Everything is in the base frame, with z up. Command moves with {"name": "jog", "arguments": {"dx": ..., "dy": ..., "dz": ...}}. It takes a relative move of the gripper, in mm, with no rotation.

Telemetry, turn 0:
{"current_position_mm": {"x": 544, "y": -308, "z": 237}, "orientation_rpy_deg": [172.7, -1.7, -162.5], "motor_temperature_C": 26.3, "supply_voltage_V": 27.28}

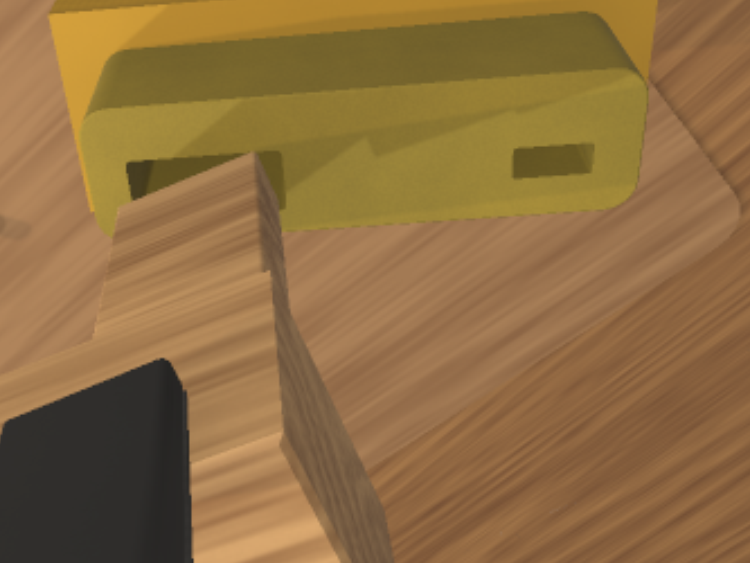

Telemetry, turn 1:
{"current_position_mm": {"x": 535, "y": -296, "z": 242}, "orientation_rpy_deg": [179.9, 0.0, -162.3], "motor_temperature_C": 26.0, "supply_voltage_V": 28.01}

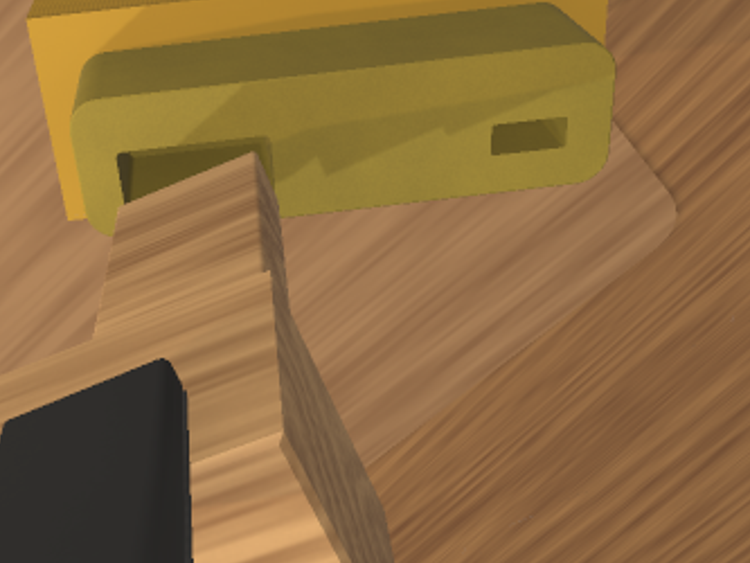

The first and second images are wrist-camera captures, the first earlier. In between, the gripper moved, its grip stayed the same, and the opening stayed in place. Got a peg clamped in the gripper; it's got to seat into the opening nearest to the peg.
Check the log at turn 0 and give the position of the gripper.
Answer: {"x": 544, "y": -308, "z": 237}
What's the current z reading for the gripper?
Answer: 242 mm
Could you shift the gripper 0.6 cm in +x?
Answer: {"name": "jog", "arguments": {"dx": 6, "dy": 0, "dz": 0}}
